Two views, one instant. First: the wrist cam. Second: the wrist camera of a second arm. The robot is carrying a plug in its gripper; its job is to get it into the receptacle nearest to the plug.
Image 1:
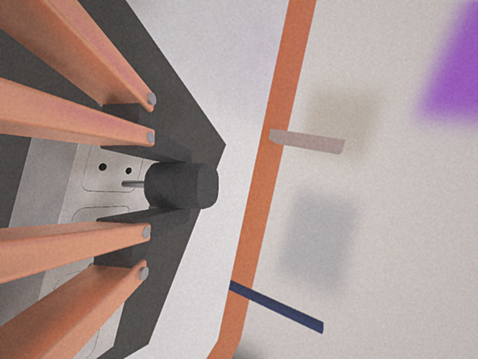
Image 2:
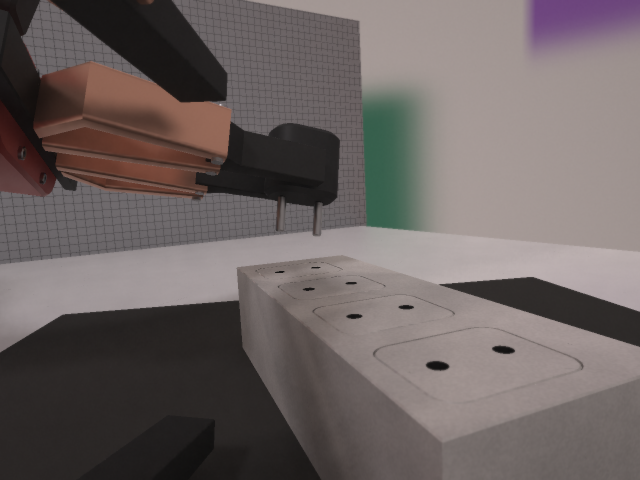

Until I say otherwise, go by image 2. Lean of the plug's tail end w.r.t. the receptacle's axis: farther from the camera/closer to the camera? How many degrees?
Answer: Farther, 16 degrees

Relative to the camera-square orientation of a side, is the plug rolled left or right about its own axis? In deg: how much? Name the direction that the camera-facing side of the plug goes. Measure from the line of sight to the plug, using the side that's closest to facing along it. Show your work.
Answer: Across its tip, its midline runs from (275, 230) to (320, 236)
Square to the camera, that would run from (274, 232) to (322, 235)
So it's rolled about 19° right
Answer: Right, 19 degrees

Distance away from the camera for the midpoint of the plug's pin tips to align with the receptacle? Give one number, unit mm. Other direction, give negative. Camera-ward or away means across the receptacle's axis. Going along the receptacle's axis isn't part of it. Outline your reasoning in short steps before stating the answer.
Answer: Image 2: tip at (298, 233), receptacle at (298, 269)
Image 1: tip at (134, 184), receptacle at (116, 169)
Let g be the gap along the axis, d the offset away from image 2's camera, and s the offset to the right in image 2
s ≈ 1.2 mm
In image 2 it looks 17.4 mm out along the axis: 0.98 g + 0.19 d = 17.4
In image 1 it looks 5.7 mm across the axis (down is positive): -0.98 d + 0.18 s = 5.7
Solving: g = 18.8 mm, d = -5.6 mm
Answer: +5.6

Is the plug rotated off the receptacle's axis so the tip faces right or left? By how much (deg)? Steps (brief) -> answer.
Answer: Tip at (298, 233)
50 mm back along its center line: (304, 136)
If it were straight, that would be at (292, 128)
The difference has a component of 11.9 px right
At about 2.05 px/mm, that's 11.9 / 2.05 = 5.8 mm
Its tail end leans asin(5.8 / 50) = 7° that way, so its tip points left
Answer: Left, 7 degrees

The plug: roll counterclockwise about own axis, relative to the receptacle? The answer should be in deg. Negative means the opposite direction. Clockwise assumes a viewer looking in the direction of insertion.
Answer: +1

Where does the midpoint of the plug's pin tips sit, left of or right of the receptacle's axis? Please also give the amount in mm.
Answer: Right, 1.2 mm

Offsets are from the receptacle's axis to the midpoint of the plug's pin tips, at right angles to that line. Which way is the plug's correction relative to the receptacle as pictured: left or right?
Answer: Left
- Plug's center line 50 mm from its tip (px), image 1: (211, 186)
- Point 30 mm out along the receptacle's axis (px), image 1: (150, 179)
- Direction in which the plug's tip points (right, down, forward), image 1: [-0.99, -0.02, 0.16]
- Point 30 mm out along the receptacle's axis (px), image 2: (294, 210)
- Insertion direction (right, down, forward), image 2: [0.05, 0.99, 0.12]
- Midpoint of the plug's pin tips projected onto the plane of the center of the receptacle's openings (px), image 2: (300, 271)
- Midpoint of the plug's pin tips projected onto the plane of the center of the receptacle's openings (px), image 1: (113, 177)

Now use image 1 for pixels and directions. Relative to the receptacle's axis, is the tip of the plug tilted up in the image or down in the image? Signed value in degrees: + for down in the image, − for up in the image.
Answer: +15
